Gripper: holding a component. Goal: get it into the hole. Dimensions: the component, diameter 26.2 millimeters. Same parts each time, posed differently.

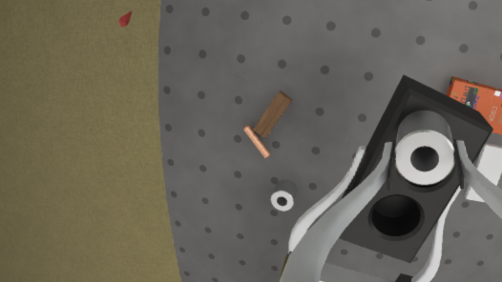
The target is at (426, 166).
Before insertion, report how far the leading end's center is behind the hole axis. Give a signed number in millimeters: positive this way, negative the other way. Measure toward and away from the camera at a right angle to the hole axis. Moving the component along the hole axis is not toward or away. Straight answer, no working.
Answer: -20.0
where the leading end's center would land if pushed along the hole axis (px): (422, 130)

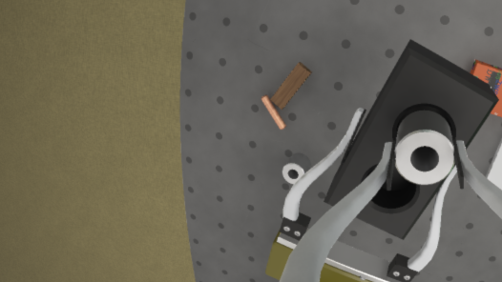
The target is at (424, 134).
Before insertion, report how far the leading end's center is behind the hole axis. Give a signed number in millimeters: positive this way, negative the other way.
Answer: 0.0
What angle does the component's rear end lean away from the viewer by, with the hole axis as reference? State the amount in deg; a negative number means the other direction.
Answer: 0
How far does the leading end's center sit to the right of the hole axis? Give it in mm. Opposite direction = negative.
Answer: 0.0
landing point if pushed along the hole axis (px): (424, 134)

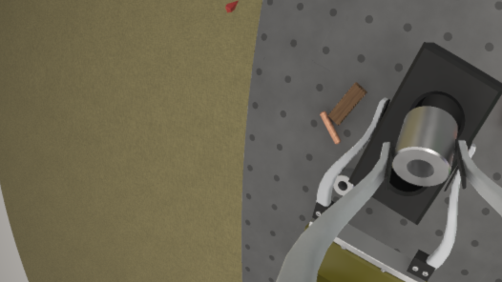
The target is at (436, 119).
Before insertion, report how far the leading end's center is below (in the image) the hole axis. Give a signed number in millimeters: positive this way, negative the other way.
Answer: -2.0
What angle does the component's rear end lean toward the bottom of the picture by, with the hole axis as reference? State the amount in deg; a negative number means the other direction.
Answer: 32
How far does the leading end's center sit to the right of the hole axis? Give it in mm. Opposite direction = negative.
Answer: 1.9
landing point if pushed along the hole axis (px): (439, 116)

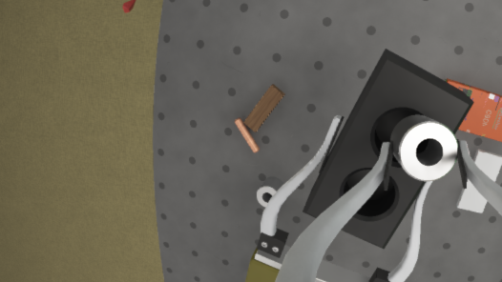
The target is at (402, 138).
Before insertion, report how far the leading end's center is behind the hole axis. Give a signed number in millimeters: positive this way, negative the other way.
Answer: 1.7
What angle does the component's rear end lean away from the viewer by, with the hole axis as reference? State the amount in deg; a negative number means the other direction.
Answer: -6
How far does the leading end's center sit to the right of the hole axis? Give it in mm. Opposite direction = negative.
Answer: 6.8
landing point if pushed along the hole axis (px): (416, 138)

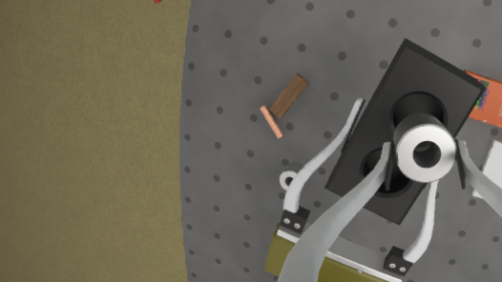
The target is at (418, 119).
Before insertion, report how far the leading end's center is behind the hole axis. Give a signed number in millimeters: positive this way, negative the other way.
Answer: 4.0
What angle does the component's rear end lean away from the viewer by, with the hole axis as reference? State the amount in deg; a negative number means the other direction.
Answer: -4
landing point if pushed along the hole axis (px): (419, 127)

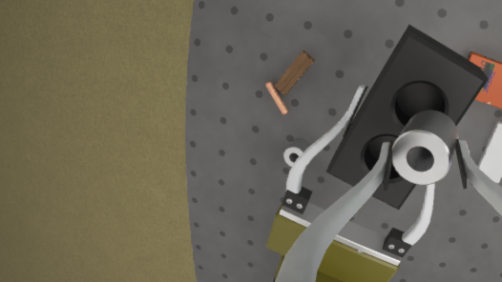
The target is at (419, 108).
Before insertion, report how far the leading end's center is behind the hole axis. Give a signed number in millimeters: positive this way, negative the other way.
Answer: 5.8
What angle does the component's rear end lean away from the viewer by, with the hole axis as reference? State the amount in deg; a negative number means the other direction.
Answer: 1
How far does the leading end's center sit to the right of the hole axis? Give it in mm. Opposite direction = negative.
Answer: 5.6
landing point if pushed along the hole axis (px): (430, 118)

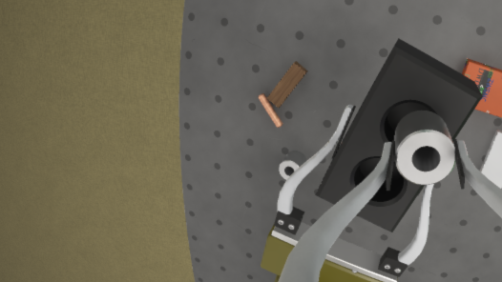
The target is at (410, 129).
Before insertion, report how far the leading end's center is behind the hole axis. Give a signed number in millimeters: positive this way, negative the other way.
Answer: -0.7
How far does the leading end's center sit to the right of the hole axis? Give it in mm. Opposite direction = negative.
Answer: 5.6
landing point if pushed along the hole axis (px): (421, 128)
